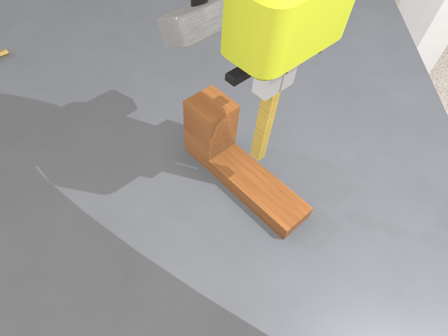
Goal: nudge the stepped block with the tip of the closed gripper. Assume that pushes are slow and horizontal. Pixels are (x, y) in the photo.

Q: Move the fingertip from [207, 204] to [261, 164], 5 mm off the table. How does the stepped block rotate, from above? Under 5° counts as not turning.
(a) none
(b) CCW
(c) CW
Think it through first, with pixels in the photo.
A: In the photo, it goes mostly right.
The center of mass is at [228, 152]. Projected to the push's height, it's at [226, 164].
The push's line passes below the center of mass.
Pushing right, below the center of mass, turns it counterclockwise.
Answer: b
